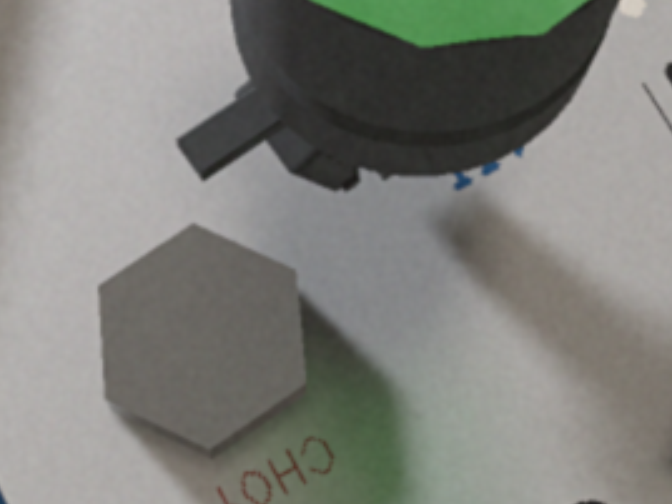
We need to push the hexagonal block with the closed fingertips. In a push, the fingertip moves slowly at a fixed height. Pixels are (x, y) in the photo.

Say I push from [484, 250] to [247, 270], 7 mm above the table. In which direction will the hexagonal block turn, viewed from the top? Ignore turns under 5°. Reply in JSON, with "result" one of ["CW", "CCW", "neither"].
{"result": "CCW"}

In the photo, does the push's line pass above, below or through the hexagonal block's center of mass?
Above it

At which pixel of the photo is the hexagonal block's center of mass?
[202, 341]

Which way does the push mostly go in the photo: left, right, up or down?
left
